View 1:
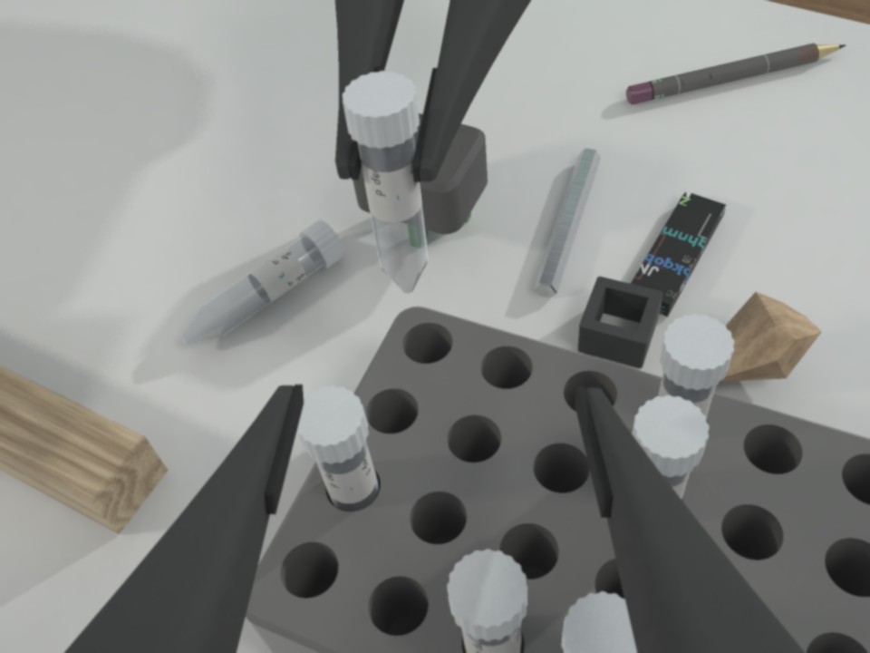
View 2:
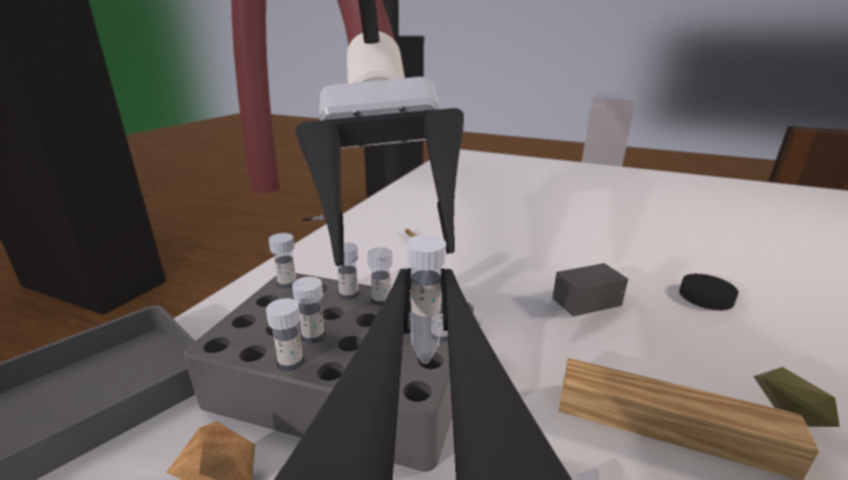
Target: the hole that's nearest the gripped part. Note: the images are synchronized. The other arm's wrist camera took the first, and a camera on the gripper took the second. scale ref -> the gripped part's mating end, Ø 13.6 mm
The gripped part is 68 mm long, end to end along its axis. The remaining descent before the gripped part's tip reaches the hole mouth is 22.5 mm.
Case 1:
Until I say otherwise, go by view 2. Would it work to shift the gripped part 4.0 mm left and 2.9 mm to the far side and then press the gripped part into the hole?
No. Tilt the gripped part's top 2.5 degrees to the far side, pivoting on its bottom. Then make that move, and slide it straight in.
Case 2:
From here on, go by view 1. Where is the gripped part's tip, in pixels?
x=408, y=288
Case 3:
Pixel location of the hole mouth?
x=427, y=342
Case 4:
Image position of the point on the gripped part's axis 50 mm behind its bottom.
x=388, y=155
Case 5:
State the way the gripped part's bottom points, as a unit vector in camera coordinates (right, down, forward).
[0.07, 0.62, 0.78]
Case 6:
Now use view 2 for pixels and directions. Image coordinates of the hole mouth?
x=417, y=391
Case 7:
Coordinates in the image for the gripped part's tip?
x=425, y=361
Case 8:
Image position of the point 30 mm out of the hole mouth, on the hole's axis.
x=417, y=346
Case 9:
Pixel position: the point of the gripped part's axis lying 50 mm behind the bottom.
x=426, y=278
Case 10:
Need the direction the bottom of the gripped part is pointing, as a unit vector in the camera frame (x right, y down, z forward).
[-0.01, 0.89, 0.46]
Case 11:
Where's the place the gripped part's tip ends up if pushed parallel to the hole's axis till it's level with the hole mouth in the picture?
x=424, y=395
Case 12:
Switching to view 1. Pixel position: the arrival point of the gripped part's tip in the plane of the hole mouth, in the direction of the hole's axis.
x=415, y=334
